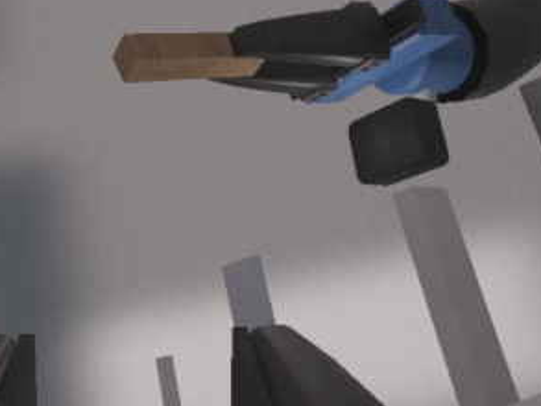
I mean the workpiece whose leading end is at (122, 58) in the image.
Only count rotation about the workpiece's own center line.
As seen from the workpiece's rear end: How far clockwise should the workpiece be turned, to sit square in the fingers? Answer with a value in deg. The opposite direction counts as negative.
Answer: -17

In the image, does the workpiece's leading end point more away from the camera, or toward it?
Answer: toward

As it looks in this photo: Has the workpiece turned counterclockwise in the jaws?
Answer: yes
